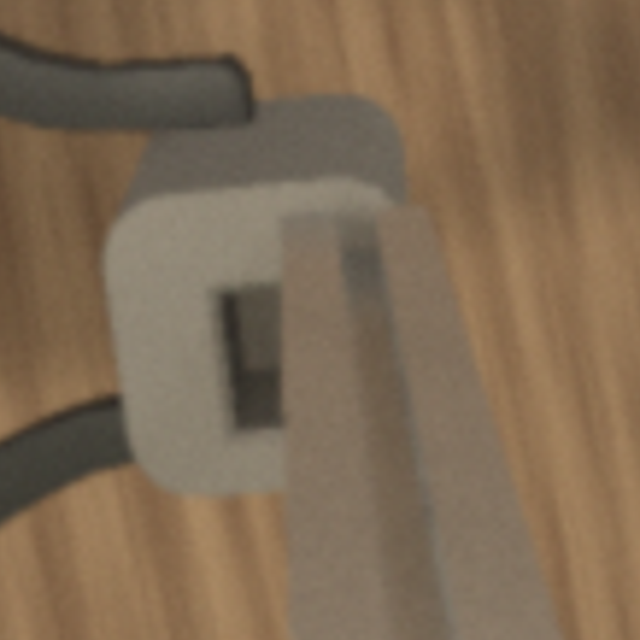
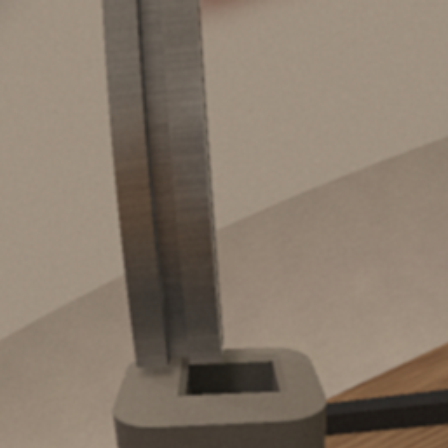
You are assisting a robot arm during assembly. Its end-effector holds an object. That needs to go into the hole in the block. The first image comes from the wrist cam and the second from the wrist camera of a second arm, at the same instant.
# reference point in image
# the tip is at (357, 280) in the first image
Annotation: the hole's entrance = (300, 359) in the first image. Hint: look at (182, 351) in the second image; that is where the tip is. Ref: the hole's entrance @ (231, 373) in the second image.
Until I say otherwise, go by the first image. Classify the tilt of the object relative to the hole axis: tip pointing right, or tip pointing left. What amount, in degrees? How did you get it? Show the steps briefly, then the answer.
Tip at (357, 280)
50 mm back along its center line: (383, 447)
If it were straight, that would be at (357, 473)
The difference has a component of 25.0 px right
At about 12.49 px/mm, that's 25.0 / 12.49 = 2.0 mm
Its tail end leans asin(2.0 / 50) = 2° that way, so its tip points left
=> 2° left
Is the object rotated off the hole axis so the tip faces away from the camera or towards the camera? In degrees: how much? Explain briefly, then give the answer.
Tip at (357, 280)
50 mm back along its center line: (383, 447)
If it were straight, that would be at (357, 473)
The difference has a component of 26.4 px towards the camera
At about 11.52 px/mm, that's 26.4 / 11.52 = 2.3 mm
Its tail end leans asin(2.3 / 50) = 3° that way, so its tip points away from the camera
=> 3° away
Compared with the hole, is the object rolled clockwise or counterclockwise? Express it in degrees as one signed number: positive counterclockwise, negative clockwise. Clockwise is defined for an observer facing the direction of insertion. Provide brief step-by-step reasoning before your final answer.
Across its tip, its midline runs from (285, 285) to (430, 275)
Matched to the hole, that would run from (285, 288) to (430, 272)
So it's rolled about 2° clockwise
=> -2
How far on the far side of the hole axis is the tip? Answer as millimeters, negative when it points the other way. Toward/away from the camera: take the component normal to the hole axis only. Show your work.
The first image: tip at (357, 280), hole at (300, 359)
The second image: tip at (182, 351), hole at (231, 373)
Let g be the gap along the axis, d the offset away from the first image's camera, and s the offset to the right in the first image
s ≈ 5.5 mm
In the first image it looks -8.6 mm out along the axis: 0.35 g + 0.94 d - 0.03 s = -8.6
In the second image it looks 4.3 mm out along the axis: 0.93 g - 0.05 d + 0.37 s = 4.3
Solving: g = 1.9 mm, d = -9.7 mm
=> -9.7
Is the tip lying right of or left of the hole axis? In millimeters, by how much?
5.5 mm right
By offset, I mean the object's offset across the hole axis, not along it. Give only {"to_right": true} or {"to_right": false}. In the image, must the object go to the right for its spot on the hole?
{"to_right": false}
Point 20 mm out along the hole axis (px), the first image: (295, 431)
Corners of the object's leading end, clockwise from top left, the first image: (280, 214), (426, 204), (433, 344), (290, 355)
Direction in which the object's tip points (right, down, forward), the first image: [-0.14, -0.31, 0.94]
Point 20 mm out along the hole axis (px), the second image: (227, 260)
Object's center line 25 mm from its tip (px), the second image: (169, 216)
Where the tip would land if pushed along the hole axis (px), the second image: (183, 361)
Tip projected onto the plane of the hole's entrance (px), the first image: (357, 274)
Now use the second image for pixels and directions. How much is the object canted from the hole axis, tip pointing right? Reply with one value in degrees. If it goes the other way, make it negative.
2
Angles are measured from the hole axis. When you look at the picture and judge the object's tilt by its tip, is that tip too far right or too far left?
The tip is too far right.
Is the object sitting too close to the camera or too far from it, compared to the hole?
Too far
